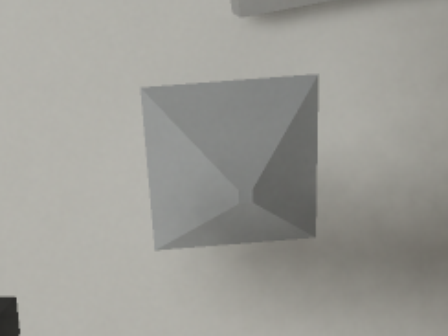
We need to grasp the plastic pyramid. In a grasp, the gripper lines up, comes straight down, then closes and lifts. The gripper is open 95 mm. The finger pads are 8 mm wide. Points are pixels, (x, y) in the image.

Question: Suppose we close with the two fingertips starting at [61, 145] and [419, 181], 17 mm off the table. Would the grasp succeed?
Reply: No.
